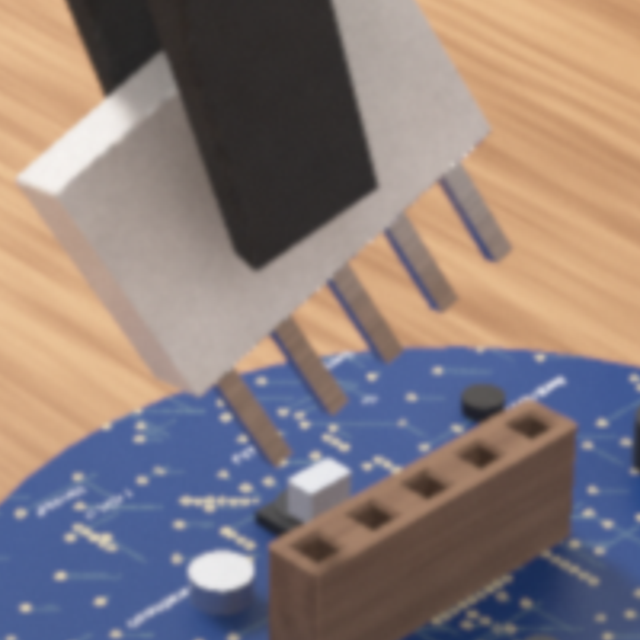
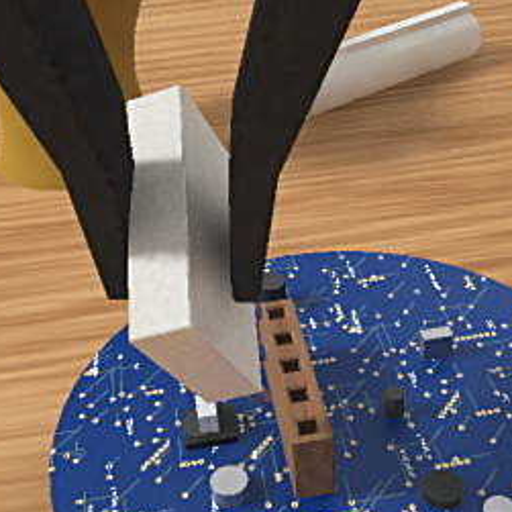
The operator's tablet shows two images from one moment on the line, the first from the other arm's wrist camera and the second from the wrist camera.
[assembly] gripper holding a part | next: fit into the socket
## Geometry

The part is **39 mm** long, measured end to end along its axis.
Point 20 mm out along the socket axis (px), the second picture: (285, 279)
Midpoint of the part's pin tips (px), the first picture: (390, 354)
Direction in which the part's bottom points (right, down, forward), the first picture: [0.46, 0.67, 0.57]
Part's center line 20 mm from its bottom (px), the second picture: (211, 264)

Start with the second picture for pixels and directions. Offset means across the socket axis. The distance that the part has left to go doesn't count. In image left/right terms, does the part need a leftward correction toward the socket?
No

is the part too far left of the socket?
yes

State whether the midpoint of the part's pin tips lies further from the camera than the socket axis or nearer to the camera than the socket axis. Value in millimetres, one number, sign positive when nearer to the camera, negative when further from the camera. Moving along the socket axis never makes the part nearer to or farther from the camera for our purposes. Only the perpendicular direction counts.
0.5

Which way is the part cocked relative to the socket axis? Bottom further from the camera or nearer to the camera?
Further

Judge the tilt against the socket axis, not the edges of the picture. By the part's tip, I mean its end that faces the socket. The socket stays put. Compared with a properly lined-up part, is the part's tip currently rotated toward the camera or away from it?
The tip is rotated 24° away from the camera.
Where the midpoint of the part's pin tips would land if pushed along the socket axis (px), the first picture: (388, 461)
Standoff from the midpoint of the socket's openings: 13.1 mm
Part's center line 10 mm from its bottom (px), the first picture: (342, 281)
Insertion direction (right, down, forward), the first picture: [-0.03, 0.78, 0.63]
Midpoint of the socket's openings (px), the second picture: (291, 364)

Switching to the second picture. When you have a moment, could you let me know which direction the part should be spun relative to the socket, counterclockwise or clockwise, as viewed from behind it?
Counterclockwise

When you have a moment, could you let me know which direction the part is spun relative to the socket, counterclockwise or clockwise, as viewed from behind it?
Clockwise
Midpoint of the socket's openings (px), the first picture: (427, 483)

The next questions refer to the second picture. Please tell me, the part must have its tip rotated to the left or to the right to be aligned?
To the left.

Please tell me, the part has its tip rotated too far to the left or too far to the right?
Too far to the right.
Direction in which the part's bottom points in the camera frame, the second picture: [0.35, 0.44, 0.83]
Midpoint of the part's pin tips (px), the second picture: (255, 314)
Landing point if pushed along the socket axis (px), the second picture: (261, 368)
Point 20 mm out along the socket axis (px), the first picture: (431, 318)
